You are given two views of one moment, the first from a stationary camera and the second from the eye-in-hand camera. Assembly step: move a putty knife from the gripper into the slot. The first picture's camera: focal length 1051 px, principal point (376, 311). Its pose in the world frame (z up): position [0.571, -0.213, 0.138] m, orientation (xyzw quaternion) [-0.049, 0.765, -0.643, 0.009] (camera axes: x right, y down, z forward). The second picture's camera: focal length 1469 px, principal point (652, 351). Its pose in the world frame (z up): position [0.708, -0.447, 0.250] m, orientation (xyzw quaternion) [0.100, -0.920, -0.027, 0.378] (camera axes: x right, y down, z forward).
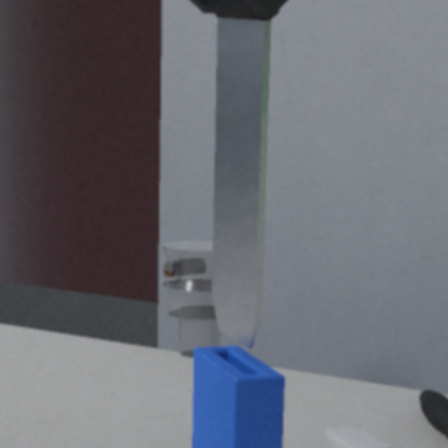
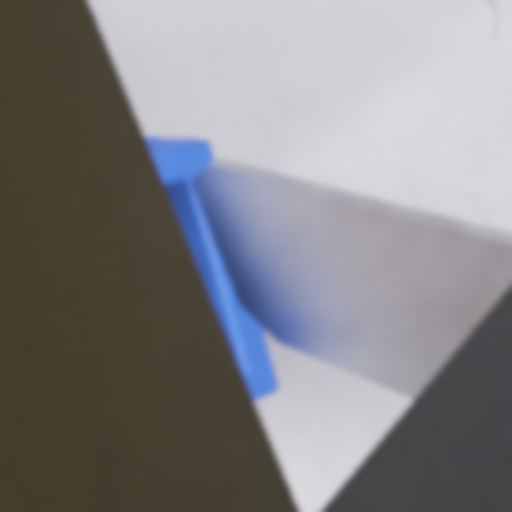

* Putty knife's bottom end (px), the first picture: (235, 338)
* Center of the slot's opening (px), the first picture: (237, 361)
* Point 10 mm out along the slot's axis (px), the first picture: (238, 318)
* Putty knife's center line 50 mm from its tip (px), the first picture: (240, 126)
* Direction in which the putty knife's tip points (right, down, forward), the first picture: [-0.06, 0.96, 0.26]
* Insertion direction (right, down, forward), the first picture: [-0.05, 0.98, 0.17]
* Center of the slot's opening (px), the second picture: (205, 283)
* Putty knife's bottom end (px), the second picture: (217, 242)
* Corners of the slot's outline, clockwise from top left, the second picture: (162, 188), (189, 179), (245, 373), (220, 383)
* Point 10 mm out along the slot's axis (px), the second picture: (245, 291)
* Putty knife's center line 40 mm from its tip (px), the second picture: (405, 306)
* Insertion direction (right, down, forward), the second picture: [-0.69, -0.13, 0.71]
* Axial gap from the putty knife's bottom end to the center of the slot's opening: 4.2 mm
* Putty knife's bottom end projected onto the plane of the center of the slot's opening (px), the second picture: (201, 239)
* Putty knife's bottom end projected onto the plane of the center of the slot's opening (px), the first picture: (234, 355)
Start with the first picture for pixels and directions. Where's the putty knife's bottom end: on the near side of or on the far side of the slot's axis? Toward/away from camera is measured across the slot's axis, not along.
Far side
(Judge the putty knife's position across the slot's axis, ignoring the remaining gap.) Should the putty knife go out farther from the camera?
No
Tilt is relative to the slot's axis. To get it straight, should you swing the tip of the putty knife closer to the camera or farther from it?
closer
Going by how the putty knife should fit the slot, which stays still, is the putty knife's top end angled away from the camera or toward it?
The top end is angled 5 degrees toward the camera.
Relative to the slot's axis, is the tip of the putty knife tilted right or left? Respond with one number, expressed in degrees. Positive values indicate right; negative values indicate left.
0
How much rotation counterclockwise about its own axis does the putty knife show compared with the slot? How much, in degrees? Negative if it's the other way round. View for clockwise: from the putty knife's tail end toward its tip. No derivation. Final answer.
8
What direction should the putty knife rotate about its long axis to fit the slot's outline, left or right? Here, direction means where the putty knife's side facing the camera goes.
Left
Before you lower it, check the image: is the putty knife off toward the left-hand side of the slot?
Yes
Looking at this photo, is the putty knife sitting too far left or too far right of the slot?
It's sitting too far left.
